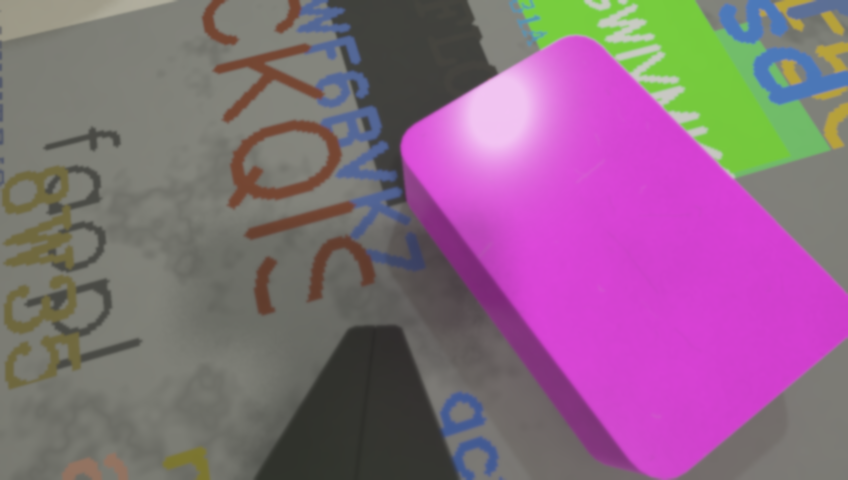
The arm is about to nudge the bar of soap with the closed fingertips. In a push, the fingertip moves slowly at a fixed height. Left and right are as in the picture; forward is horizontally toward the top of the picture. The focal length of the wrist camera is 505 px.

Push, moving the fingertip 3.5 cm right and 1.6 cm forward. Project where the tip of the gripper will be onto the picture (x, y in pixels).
(551, 253)

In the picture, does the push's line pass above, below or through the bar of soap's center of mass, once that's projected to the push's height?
Through it

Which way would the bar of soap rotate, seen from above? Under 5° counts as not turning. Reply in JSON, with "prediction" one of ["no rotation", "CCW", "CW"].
{"prediction": "no rotation"}

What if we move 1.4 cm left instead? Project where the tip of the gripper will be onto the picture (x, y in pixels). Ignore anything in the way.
(301, 332)
